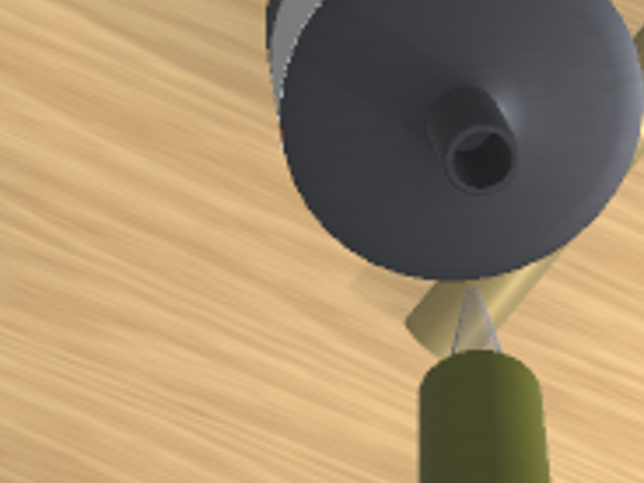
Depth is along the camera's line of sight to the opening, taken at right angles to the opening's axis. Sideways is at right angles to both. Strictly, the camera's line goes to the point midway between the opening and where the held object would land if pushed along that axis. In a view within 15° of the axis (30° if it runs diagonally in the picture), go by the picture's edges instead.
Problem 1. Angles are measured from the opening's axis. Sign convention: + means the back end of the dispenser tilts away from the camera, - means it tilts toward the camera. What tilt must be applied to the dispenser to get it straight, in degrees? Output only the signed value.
-10.1

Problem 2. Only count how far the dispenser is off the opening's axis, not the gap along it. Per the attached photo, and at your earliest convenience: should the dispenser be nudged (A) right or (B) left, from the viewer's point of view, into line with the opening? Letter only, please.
A

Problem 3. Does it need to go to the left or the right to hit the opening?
right

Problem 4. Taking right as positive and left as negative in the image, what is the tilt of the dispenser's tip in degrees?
10.3°

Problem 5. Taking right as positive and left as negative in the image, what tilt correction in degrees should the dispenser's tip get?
-10.3°

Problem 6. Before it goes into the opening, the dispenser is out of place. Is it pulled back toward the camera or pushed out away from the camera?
Pulled back

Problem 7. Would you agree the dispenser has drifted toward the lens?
Yes

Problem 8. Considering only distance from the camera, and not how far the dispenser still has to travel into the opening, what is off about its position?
It is too close to the camera
